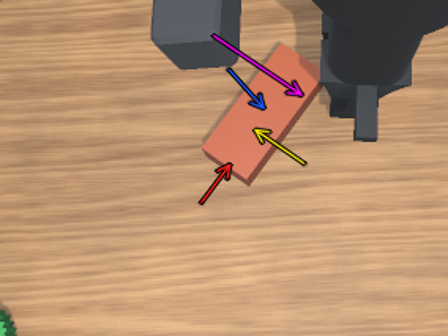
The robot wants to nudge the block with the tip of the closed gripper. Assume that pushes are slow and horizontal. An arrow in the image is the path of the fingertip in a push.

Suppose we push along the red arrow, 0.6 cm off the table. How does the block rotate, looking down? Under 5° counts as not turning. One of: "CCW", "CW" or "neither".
neither
